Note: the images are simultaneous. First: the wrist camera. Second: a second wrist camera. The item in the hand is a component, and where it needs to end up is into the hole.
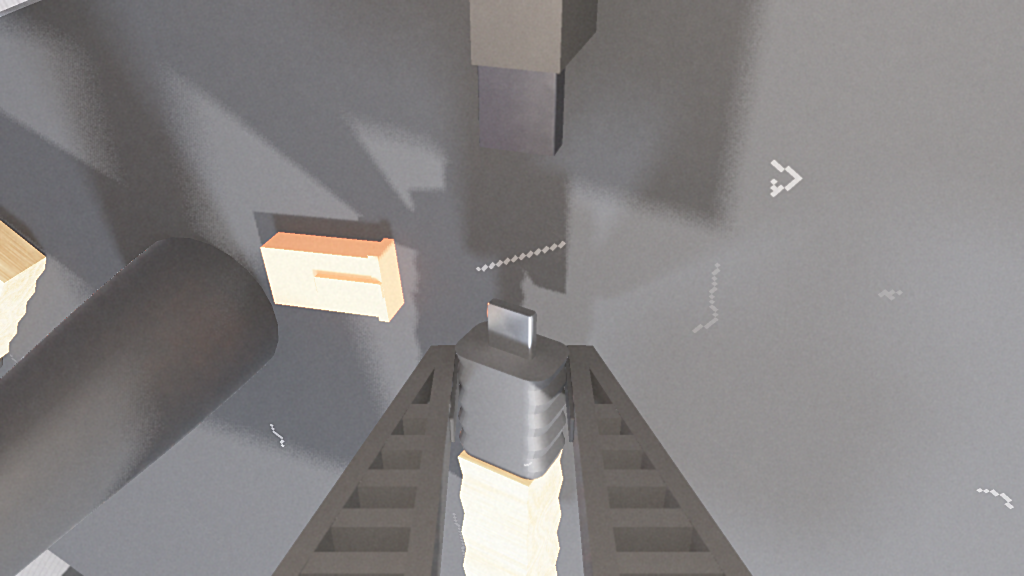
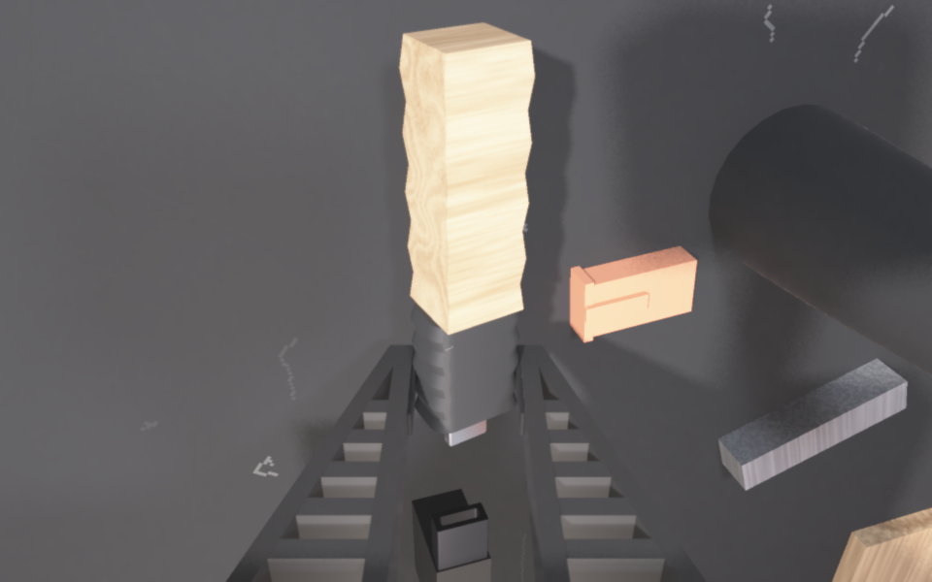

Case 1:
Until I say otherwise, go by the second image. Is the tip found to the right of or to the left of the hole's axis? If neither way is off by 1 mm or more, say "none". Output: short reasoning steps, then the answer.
Tip at (466, 436), hole at (459, 516)
Gap along the axis ≈ 25.9 mm
Pushed straight in, it lands at (465, 529)
Its miss has a component of 6.1 px right
Scale that way ≈ 4.81 px/mm
Offset = 6.1 / 4.81 = 1.3 mm
=> Right
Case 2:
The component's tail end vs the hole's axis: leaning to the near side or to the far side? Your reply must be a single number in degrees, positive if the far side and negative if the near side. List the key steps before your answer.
Tip at (466, 436)
50 mm back along its center line: (466, 193)
If it were straight, that would be at (466, 192)
The difference has a component of 0.6 px to the near side
At about 2.74 px/mm, that's 0.6 / 2.74 = 0.2 mm
Its tail end leans asin(0.2 / 50) = 0° that way
=> 0
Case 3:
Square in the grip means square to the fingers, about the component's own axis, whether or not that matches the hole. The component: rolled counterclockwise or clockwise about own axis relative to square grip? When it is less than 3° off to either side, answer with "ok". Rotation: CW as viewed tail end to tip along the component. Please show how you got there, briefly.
Across its tip, its midline runs from (447, 443) to (483, 428)
Square in the fingers, that would run from (445, 436) to (486, 436)
So it's rolled about 30° counterclockwise
=> Counterclockwise
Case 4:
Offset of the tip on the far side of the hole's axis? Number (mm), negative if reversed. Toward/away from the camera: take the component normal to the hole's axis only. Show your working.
The second image: tip at (466, 436), hole at (459, 516)
The first image: tip at (511, 307), hole at (521, 145)
Let g be the gap along the axis, d the offset away from the second image's camera, and s the offset to the right in the second image
s ≈ 1.3 mm
In the second image it looks 14.6 mm out along the axis: 0.66 g + 0.75 d = 14.6
In the first image it looks 25.2 mm out along the axis: 0.92 g - 0.38 d = 25.2
Solving: g = 26.0 mm, d = -3.4 mm
=> -3.4
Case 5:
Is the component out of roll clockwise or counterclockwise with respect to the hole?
Counterclockwise
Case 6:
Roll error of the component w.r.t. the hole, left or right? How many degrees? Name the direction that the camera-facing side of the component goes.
12° right
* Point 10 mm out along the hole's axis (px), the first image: (520, 207)
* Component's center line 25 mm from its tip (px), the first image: (511, 427)
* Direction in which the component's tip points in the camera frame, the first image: [0.00, -0.85, -0.53]
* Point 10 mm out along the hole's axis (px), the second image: (459, 482)
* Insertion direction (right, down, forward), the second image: [0.00, 0.85, 0.53]
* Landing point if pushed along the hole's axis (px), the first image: (512, 154)
